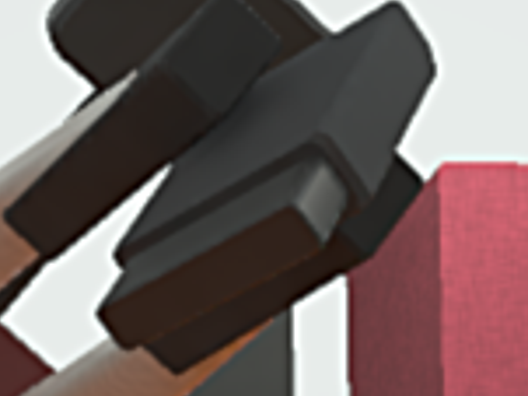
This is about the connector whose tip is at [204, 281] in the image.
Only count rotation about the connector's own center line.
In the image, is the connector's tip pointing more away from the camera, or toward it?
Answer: Toward

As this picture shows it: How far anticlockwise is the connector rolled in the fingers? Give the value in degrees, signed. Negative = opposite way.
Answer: -12
